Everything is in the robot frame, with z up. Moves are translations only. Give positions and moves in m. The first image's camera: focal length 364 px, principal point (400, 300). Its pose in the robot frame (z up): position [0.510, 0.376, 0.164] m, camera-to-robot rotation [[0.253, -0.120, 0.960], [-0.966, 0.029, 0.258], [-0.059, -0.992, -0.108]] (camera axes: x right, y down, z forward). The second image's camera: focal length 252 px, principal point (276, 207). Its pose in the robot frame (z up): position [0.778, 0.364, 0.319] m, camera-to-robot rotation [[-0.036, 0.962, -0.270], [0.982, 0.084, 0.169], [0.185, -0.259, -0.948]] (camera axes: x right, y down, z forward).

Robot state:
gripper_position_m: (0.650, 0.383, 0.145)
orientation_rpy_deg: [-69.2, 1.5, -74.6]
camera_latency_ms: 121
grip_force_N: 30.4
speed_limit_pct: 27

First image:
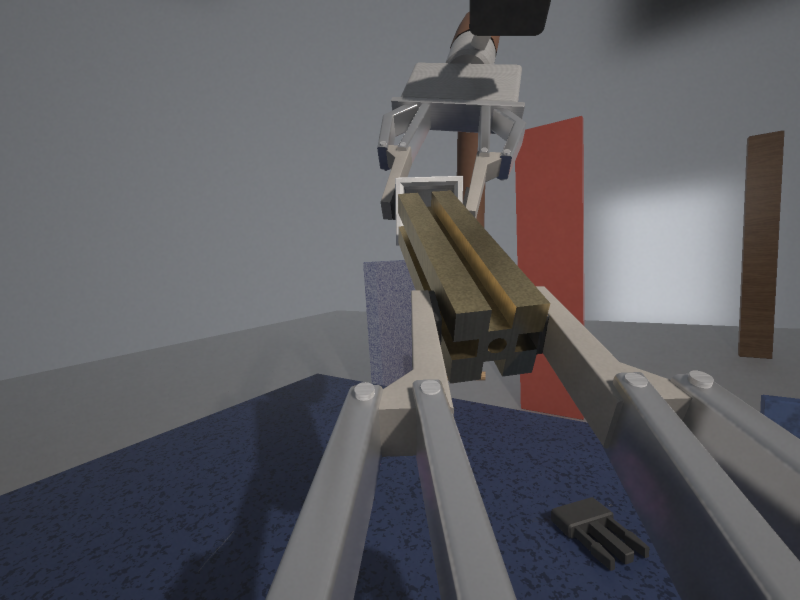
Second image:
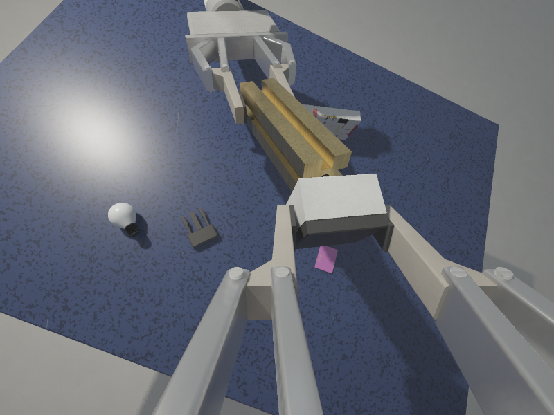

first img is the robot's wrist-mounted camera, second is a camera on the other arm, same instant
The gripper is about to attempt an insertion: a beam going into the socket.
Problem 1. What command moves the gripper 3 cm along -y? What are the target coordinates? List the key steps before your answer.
Now at (0.650, 0.383, 0.145)
Move by (0.000, -0.030, 0.000)
x: 0.650 + 0.000 = 0.650
y: 0.383 - 0.030 = 0.353
z: 0.145 + 0.000 = 0.145
=> (0.650, 0.353, 0.145)
